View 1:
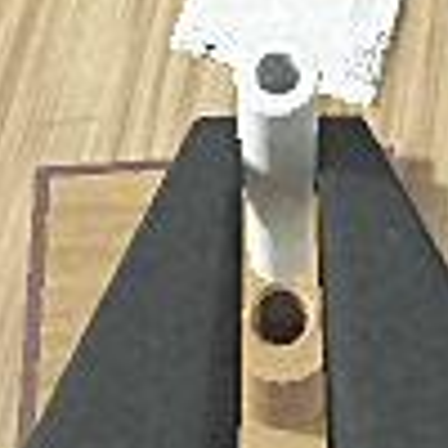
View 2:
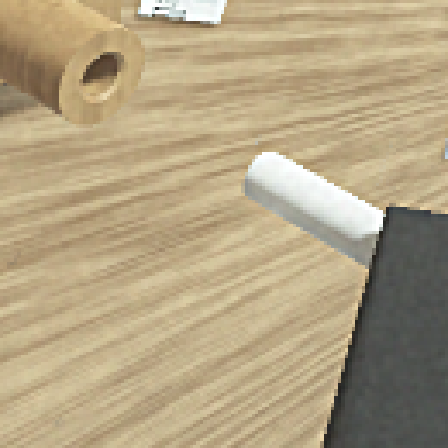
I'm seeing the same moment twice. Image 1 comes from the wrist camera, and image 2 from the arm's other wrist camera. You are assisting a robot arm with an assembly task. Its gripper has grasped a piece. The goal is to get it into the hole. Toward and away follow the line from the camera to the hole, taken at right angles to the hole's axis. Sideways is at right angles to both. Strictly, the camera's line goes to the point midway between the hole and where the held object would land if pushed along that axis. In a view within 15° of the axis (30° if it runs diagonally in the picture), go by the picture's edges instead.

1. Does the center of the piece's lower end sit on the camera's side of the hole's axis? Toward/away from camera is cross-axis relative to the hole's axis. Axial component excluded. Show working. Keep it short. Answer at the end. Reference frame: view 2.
View 2: leading end at (260, 174), hole at (103, 77)
View 1: leading end at (280, 251), hole at (281, 315)
Let g be the gap along the axis, d the offset away from view 2's camera, and s the offset downward in view 2
s ≈ 1.0 mm
In view 2 it looks 30.1 mm out along the axis: 0.76 g + 0.65 d = 30.1
In view 1 it looks 0.0 mm across the axis (right is positive): 0.62 d + 0.78 s = 0.0
Solving: g = 40.7 mm, d = -1.3 mm
So: yes
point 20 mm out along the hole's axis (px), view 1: (281, 281)
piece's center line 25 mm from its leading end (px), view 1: (279, 190)
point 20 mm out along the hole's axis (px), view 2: (179, 120)
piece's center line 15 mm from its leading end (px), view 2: (330, 214)
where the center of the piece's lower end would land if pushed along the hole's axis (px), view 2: (96, 79)
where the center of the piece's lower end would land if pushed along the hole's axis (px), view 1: (281, 326)
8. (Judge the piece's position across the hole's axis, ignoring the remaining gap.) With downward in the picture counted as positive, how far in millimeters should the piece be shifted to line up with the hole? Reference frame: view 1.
-1.7 mm
